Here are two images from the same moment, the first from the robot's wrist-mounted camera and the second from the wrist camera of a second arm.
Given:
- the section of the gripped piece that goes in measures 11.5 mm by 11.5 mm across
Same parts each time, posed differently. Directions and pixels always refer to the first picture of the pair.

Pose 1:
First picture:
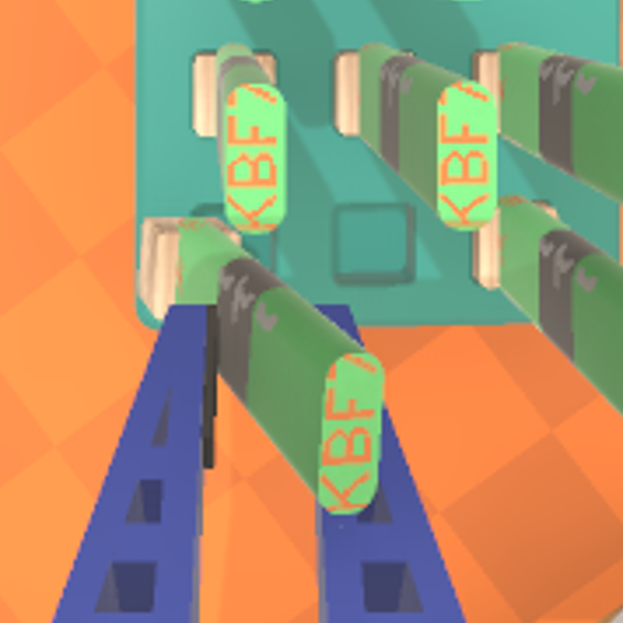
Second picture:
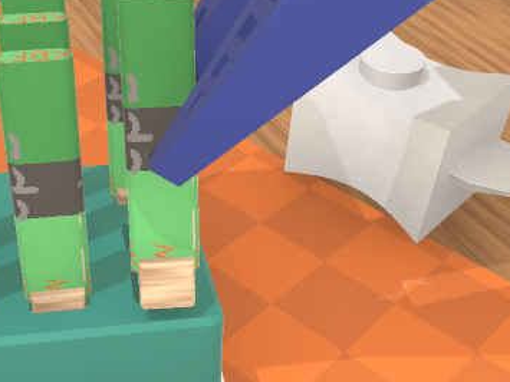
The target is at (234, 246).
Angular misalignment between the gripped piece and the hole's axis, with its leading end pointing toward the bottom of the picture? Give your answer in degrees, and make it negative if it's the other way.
-0.5
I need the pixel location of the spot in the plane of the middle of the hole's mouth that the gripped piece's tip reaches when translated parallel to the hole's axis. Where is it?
(178, 251)

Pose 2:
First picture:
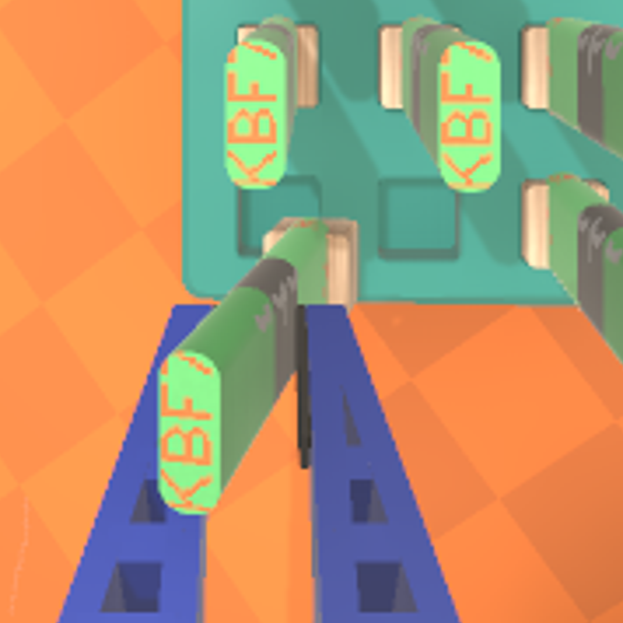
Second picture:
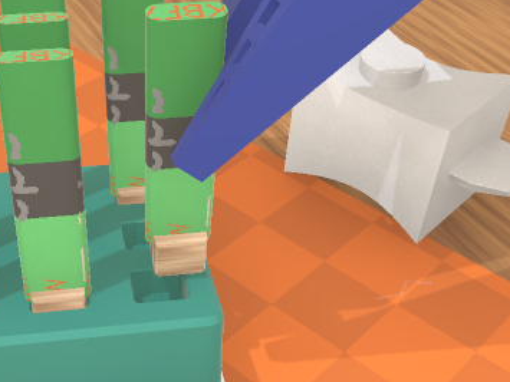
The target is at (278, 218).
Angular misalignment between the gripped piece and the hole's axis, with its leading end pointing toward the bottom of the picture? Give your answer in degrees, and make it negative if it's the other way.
0.0
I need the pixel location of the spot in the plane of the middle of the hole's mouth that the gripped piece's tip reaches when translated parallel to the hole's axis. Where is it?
(320, 252)
